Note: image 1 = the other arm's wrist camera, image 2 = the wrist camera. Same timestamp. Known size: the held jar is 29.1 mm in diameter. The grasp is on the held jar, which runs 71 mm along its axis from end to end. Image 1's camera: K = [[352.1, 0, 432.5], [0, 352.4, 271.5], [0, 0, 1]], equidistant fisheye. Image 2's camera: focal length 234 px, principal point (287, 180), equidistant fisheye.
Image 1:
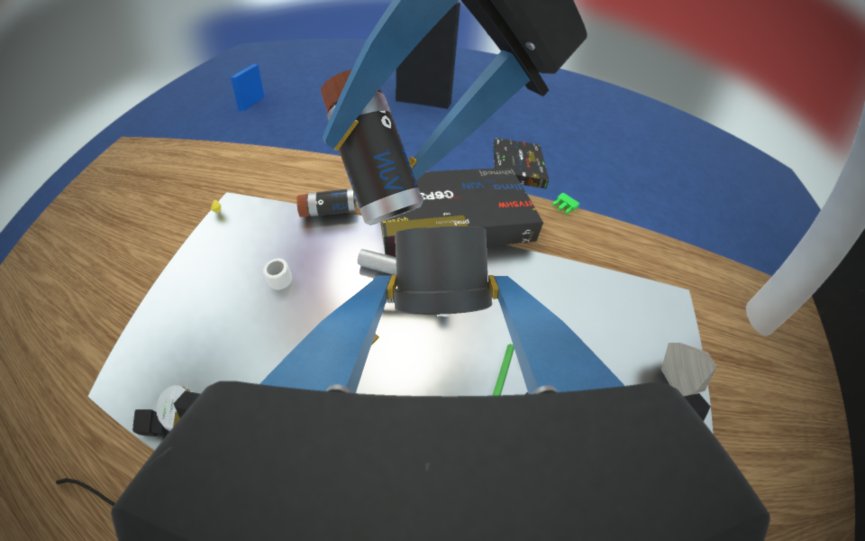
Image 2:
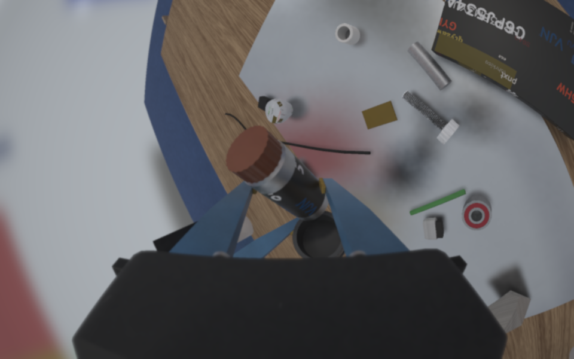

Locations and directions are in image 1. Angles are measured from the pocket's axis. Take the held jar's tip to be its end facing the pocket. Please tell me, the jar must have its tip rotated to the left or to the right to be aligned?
To the left.

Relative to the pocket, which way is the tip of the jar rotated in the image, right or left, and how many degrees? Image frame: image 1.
Right, 18 degrees

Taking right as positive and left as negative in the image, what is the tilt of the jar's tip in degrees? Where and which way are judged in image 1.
18°

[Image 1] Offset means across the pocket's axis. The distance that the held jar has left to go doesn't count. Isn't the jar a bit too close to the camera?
No

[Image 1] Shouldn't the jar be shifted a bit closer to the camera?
Yes

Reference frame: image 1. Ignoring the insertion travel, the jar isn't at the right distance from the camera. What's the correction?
Bring it closer to the camera.

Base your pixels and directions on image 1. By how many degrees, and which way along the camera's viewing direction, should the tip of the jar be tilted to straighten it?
8° toward the camera

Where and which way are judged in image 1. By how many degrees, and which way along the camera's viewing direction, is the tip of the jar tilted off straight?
8° away from the camera

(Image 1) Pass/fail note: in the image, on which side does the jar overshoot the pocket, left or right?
Left

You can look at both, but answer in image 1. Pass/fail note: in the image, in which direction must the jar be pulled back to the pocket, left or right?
Right
